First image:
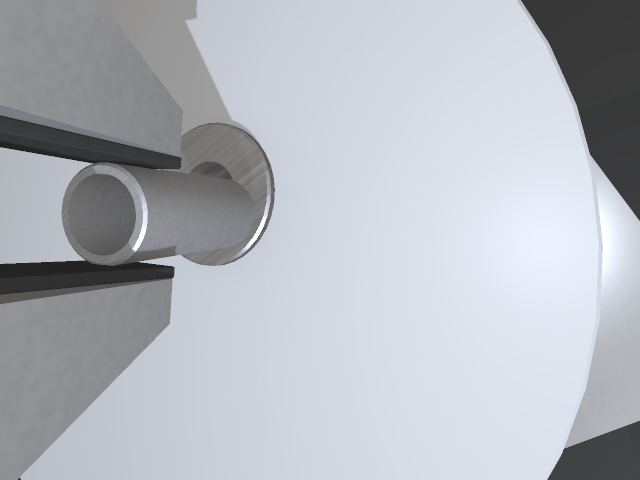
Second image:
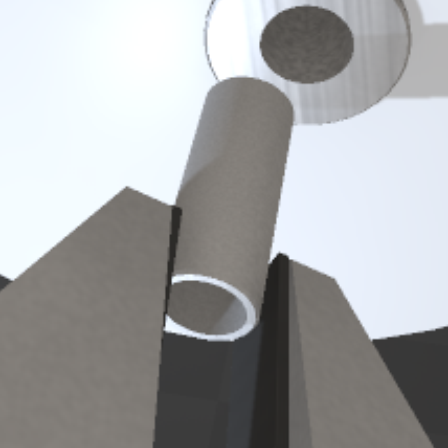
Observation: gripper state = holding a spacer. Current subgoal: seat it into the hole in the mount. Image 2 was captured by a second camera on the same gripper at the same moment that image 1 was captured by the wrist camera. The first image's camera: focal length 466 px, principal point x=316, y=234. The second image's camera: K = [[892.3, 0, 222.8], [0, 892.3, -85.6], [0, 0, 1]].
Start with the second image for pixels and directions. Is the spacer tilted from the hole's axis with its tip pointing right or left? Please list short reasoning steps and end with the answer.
Tip at x=249, y=110
20 mm back along its center line: x=210, y=277
If it were straight, that would be at x=238, y=261
The difference has a component of 28.8 px left
At about 11.71 px/mm, that's 28.8 / 11.71 = 2.5 mm
Its tail end leans asin(2.5 / 20) = 7° that way, so its tip points right
=> Right
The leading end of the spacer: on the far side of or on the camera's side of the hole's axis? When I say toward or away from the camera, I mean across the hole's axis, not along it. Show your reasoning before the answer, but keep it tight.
The second image: tip at x=249, y=110, hole at x=306, y=45
The first image: tip at x=222, y=213, hole at x=207, y=193
Let g be the gap along the axis, d the offset away from the second image's camera, and s the offset to the right in the second image
s ≈ -5.9 mm
In the second image it looks 6.6 mm out along the axis: 0.57 g + 0.82 d + 0.04 s = 6.6
In the first image it looks -2.3 mm out along the axis: 0.63 g - 0.65 d + 0.42 s = -2.3
Solving: g = 5.2 mm, d = 4.7 mm
=> Far side
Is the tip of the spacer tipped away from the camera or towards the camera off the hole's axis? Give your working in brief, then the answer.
If it were straight, the spacer would be seen about 39° from end-on
It's seen about 46° from end-on
Its tail end leans 46 - 39 = 7° away from the camera, so its tip points towards the camera
=> Towards
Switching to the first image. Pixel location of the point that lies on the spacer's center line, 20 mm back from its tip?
x=123, y=214
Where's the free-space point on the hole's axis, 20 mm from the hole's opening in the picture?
x=96, y=177
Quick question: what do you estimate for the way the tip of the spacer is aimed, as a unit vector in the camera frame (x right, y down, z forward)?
[0.29, -0.05, 0.96]
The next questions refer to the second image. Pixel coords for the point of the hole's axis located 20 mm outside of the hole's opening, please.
x=310, y=177
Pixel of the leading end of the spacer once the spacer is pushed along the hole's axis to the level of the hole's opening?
x=251, y=80
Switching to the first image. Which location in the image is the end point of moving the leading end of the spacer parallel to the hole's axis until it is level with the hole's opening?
x=244, y=215
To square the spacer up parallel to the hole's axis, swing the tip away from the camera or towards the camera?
Towards
